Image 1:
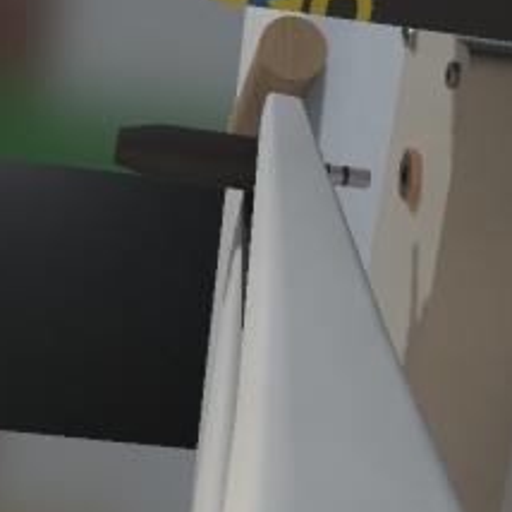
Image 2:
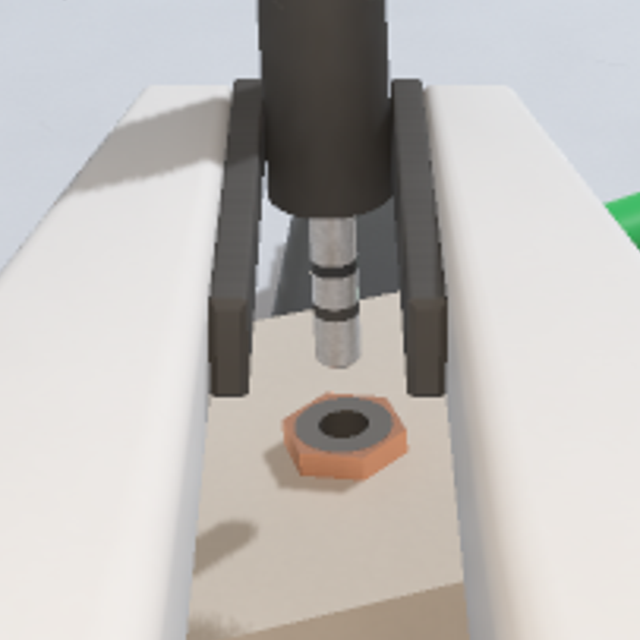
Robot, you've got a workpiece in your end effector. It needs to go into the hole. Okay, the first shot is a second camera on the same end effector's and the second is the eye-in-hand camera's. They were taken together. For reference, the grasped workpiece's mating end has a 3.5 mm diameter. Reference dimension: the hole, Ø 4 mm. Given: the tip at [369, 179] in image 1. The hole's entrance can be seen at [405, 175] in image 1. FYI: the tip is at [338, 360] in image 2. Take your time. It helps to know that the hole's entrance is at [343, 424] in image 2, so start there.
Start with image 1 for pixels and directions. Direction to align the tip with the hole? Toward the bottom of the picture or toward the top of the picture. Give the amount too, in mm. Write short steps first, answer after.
Tip at [369, 179], hole at [405, 175]
Gap along the axis ≈ 7.0 mm
Pushed straight in, it lands at [407, 184]
Its miss has a component of 8.8 px toward the bottom of the picture
Scale that way ≈ 5.7 px/mm
Offset = 8.8 / 5.7 = 1.5 mm
=> 1.5 mm up

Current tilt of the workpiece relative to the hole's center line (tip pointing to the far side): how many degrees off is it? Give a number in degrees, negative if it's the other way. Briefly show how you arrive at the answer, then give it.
If it were straight, the workpiece would be seen about 77° from end-on
It's seen about 76° from end-on
Its back end leans 77 - 76 = 1° to the near side, so its tip points to the far side
=> 1

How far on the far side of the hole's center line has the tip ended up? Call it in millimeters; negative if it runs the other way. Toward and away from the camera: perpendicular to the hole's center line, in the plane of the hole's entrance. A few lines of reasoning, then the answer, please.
Image 1: tip at [369, 179], hole at [405, 175]
Image 2: tip at [338, 360], hole at [343, 424]
Let g be the gap along the axis, d the offset away from image 1's camera, and s the offset downward in image 1
s ≈ 1.6 mm
In image 1 it looks 6.2 mm out along the axis: 0.96 g + 0.26 d = 6.2
In image 2 it looks -0.1 mm across the axis (right is positive): -0.56 d - 0.83 s = -0.1
Solving: g = 7.1 mm, d = -2.2 mm
=> -2.2
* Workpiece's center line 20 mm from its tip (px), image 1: [260, 164]
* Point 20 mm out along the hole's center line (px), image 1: [297, 161]
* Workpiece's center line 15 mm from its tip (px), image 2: [329, 178]
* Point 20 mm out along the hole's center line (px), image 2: [328, 187]
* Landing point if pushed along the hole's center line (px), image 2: [344, 443]
